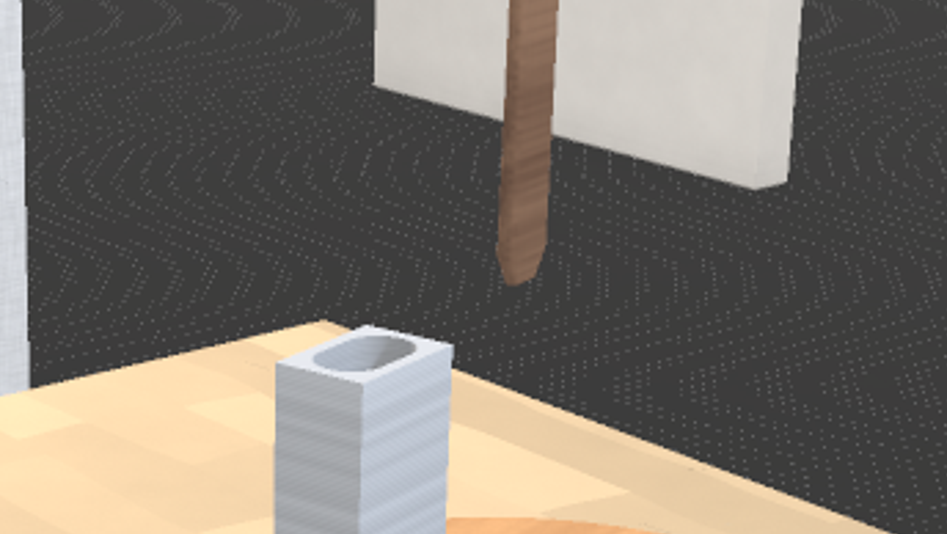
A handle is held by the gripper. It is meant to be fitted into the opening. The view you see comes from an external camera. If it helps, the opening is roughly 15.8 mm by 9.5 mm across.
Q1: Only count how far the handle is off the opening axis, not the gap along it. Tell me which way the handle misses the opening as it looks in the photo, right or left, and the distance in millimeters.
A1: Right, 20 millimeters

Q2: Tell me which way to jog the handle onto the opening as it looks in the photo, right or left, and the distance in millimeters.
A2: Left, 20 millimeters

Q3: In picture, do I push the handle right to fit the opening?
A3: No

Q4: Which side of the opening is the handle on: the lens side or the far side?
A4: the far side

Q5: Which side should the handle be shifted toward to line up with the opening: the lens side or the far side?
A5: the lens side

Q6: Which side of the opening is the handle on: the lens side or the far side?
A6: the far side
